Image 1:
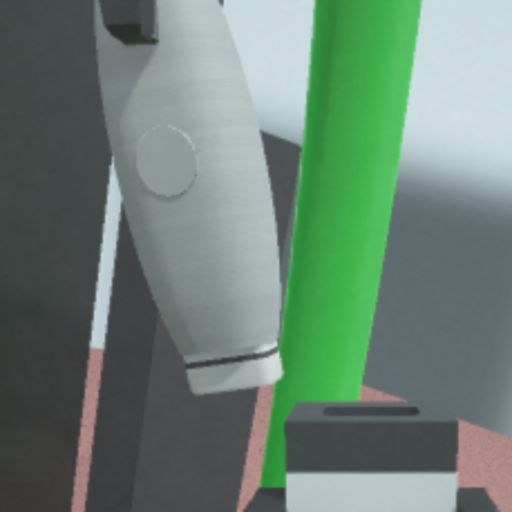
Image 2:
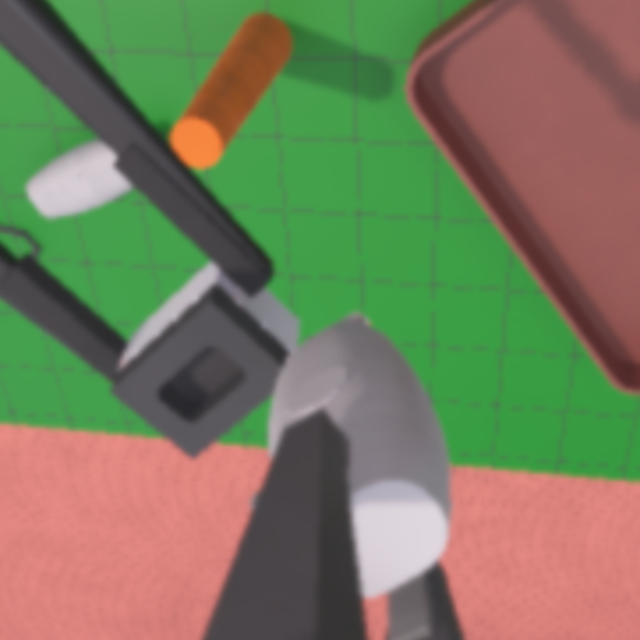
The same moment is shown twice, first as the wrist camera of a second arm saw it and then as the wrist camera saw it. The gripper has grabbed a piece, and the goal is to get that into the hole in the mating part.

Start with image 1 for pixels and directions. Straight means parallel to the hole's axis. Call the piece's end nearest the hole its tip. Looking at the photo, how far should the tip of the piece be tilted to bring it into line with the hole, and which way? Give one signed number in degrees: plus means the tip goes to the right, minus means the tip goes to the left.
-9.3°
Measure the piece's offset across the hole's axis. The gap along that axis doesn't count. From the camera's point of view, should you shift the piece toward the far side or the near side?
The near side
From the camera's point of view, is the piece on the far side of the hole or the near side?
The far side
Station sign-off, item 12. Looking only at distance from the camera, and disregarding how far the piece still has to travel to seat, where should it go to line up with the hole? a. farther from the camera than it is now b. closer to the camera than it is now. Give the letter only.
b
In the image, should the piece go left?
No
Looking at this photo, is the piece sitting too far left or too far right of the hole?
It's sitting too far left.
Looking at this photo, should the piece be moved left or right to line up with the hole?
It should be moved right.
